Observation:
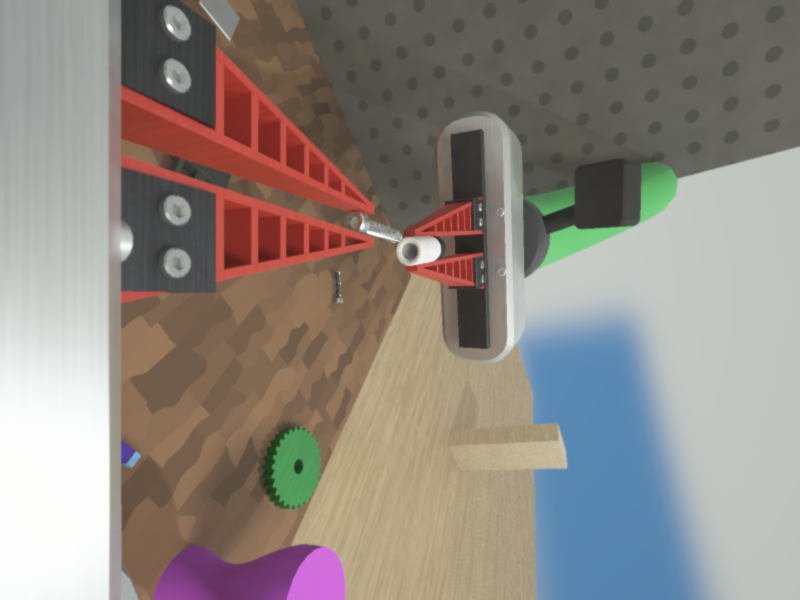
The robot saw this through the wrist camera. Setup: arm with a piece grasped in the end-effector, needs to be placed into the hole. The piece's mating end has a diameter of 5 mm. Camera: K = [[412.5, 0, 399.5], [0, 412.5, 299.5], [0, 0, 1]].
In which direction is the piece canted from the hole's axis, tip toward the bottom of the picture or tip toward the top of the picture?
down
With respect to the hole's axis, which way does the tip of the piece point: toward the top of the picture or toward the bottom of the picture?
down
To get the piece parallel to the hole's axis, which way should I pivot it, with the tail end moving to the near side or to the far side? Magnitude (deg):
1.4° to the far side
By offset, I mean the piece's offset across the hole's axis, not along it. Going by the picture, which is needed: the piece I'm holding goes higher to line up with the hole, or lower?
lower
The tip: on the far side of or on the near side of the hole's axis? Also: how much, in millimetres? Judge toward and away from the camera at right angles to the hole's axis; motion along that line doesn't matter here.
4.3 mm to the far side
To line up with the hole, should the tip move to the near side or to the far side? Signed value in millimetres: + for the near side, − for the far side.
4.3
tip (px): (396, 236)
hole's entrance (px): (408, 251)
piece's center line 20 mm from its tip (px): (371, 228)
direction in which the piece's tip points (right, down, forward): [0.41, 0.00, 0.91]
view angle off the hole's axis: 24.4°
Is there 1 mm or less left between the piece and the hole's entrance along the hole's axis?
yes
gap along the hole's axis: 0.5 mm
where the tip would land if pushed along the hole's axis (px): (397, 236)
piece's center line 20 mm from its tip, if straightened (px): (370, 237)
